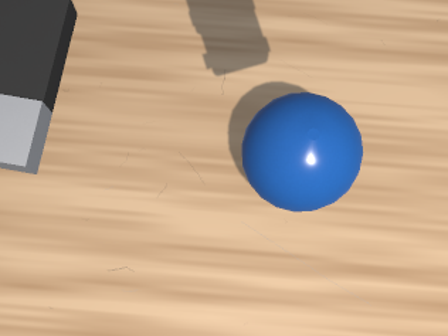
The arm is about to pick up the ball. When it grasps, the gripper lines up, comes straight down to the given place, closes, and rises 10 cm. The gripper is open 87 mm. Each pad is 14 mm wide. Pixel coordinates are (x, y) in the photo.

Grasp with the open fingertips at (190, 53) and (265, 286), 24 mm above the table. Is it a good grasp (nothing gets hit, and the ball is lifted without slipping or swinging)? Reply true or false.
false
